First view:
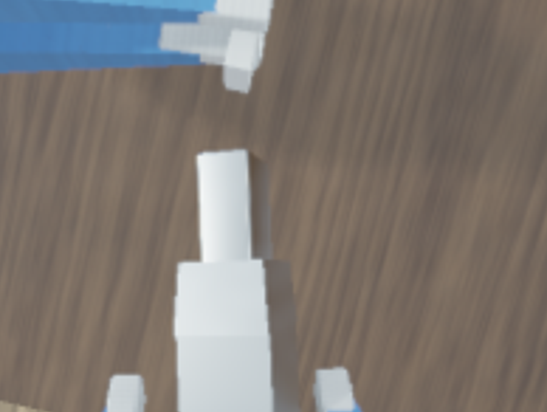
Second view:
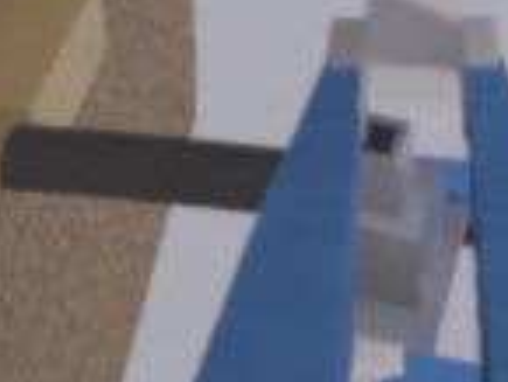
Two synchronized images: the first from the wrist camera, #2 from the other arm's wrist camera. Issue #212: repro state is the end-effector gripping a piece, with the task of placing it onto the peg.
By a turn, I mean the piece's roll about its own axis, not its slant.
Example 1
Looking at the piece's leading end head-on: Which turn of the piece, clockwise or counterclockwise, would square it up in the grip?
counterclockwise
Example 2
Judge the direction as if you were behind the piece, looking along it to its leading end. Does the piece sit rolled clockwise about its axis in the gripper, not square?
no
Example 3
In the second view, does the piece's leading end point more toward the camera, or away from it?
toward
